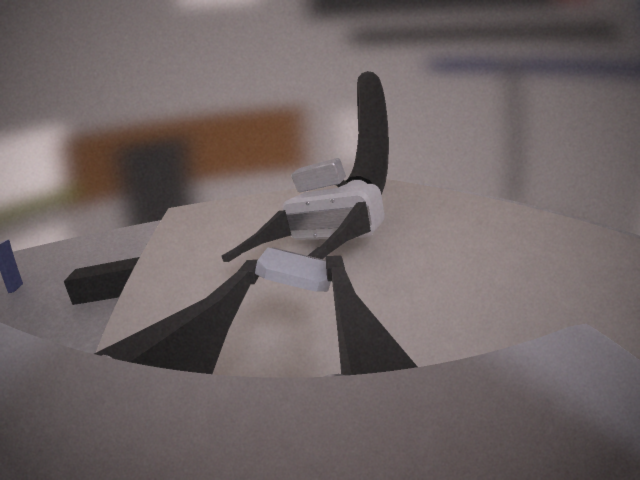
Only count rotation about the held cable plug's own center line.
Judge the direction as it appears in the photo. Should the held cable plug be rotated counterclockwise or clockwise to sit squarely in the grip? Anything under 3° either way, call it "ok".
Counterclockwise

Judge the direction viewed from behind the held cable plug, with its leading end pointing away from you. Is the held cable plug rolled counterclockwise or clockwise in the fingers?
Clockwise

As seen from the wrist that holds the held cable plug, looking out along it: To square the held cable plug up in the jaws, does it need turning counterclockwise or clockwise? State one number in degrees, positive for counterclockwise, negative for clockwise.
17
